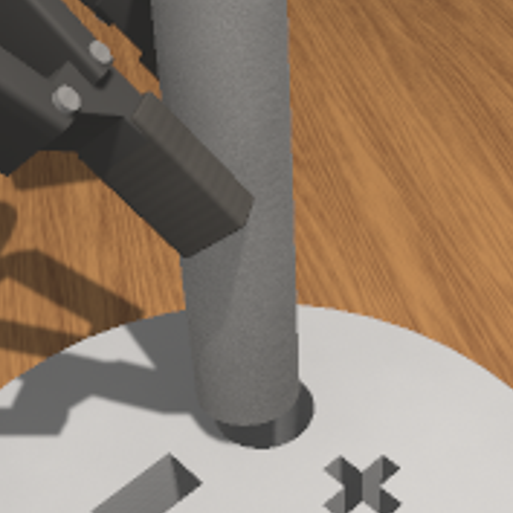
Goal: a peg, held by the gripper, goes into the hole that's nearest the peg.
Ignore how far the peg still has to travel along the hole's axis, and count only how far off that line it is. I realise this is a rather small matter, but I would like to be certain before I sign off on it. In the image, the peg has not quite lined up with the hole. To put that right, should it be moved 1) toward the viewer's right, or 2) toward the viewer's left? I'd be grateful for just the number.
1

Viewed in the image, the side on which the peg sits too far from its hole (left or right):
Left

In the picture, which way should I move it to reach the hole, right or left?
right

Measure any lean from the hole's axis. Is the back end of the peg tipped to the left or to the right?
right

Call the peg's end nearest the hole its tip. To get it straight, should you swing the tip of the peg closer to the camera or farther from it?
farther

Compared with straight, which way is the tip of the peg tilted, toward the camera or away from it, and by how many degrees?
Toward the camera, 7°

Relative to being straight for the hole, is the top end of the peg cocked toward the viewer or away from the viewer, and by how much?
Away from the viewer, 7°
